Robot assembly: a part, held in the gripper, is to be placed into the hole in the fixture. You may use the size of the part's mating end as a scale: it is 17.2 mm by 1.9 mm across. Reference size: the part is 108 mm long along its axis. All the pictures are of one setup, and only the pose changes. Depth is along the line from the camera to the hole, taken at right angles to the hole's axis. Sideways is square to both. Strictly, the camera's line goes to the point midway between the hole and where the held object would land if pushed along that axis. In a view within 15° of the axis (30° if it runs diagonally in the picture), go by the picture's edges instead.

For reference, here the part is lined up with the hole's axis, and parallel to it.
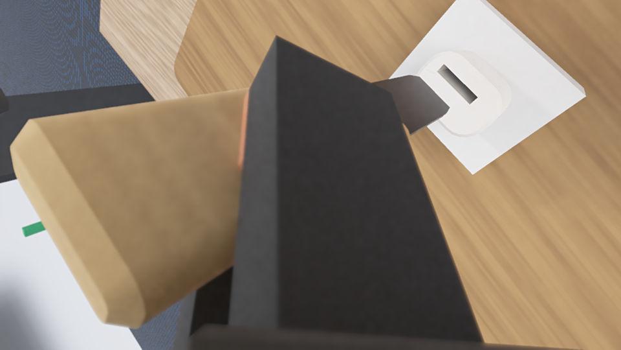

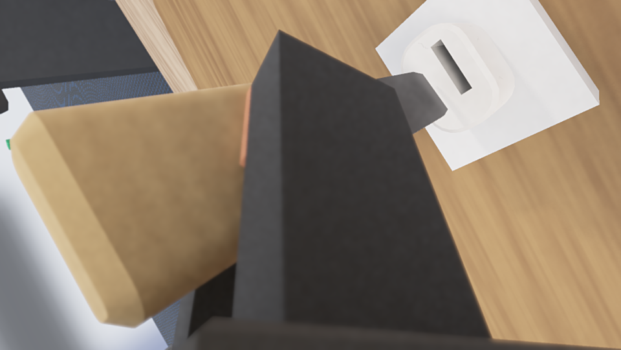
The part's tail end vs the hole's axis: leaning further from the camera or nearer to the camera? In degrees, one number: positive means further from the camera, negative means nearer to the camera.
-3
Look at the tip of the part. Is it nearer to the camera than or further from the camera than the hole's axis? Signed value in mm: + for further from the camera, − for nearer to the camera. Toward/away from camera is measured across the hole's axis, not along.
5.9
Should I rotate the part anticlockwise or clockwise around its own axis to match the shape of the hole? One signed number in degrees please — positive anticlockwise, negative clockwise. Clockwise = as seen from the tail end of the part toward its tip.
-3
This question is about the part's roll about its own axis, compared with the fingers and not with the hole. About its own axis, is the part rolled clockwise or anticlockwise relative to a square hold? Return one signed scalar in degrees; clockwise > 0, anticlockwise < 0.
8
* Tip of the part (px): [434, 92]
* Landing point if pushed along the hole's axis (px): [438, 90]

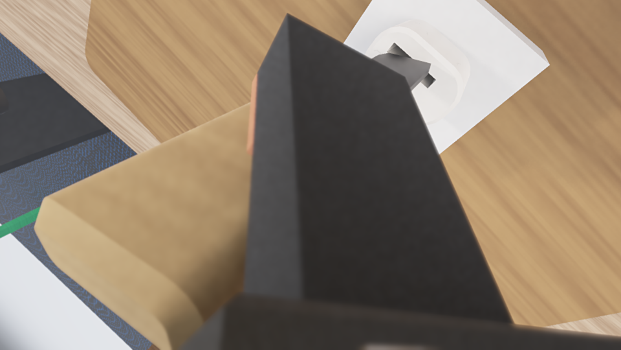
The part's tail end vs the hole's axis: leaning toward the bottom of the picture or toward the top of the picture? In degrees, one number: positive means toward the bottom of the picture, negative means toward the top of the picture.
1
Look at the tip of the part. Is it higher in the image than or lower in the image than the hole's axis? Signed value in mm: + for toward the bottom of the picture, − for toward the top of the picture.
-2.2
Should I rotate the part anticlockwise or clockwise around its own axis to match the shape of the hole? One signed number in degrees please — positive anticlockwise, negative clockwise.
-26
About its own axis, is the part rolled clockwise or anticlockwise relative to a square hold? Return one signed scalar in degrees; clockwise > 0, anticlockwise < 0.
-26
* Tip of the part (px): [409, 59]
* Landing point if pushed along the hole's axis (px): [409, 58]

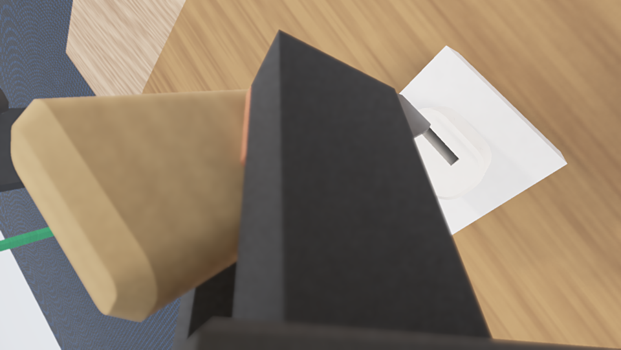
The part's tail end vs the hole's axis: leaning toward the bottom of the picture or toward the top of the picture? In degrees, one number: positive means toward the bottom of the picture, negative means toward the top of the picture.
2
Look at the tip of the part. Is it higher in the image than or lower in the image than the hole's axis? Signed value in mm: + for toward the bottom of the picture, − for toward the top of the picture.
-12.6
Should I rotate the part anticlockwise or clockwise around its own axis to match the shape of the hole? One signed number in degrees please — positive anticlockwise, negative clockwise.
-1
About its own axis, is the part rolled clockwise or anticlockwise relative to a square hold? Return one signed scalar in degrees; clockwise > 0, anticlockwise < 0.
-1
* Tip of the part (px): [415, 110]
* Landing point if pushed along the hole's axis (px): [423, 109]

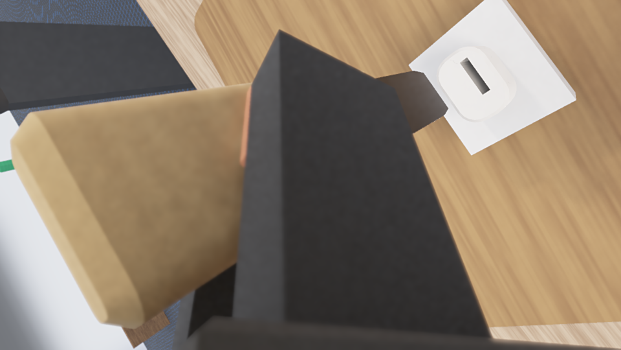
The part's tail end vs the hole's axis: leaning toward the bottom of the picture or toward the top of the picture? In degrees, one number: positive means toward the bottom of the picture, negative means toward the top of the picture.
0
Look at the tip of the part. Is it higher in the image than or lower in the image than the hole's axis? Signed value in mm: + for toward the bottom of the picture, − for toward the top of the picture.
0.0
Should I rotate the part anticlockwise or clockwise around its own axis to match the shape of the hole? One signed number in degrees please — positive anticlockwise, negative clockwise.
0
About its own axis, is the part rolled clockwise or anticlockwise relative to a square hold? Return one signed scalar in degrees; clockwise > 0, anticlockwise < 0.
9
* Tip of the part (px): [434, 91]
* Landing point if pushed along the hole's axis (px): [475, 76]

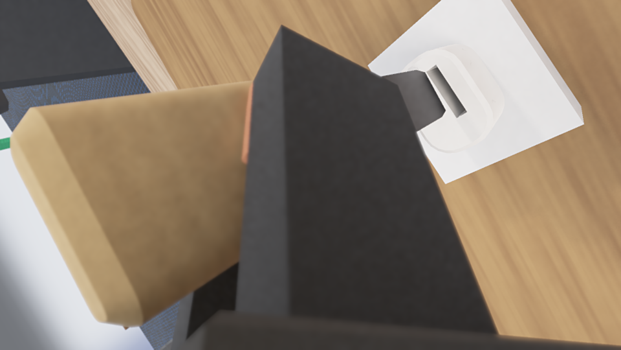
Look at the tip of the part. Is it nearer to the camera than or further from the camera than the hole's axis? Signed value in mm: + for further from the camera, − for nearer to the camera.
2.1
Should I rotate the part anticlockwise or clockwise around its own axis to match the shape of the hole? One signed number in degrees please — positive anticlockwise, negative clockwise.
3
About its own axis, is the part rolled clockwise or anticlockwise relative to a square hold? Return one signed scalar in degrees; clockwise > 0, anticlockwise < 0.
15
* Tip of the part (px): [434, 92]
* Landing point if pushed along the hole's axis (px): [437, 89]

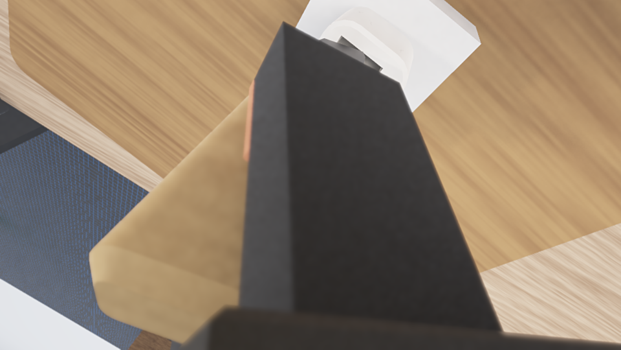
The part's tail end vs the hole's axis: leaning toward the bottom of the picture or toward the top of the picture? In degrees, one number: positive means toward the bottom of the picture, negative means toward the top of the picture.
-3
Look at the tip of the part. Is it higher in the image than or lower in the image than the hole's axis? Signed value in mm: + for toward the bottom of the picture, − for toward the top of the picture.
-3.8
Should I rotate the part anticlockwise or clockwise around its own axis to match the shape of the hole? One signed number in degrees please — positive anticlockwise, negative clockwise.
-17
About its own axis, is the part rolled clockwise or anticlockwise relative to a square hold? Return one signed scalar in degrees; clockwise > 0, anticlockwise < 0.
-16
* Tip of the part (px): [343, 46]
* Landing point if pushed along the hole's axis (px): [344, 44]

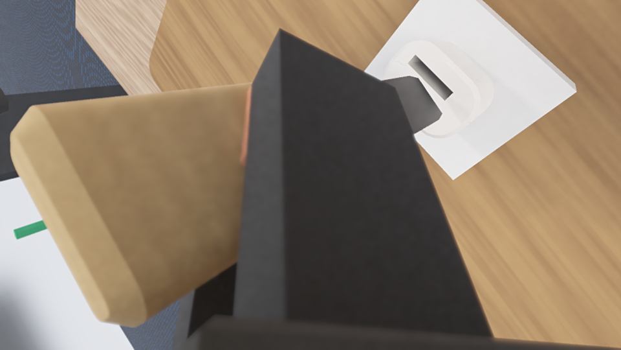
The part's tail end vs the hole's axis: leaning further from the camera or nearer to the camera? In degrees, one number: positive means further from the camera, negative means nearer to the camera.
-1
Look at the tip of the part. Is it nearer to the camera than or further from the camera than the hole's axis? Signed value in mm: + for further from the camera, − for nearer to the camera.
-0.5
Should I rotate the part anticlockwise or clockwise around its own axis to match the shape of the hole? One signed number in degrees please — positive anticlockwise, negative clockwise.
10
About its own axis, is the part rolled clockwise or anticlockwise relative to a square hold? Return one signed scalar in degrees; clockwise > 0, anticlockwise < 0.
10
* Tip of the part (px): [429, 96]
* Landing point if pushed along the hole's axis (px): [435, 94]
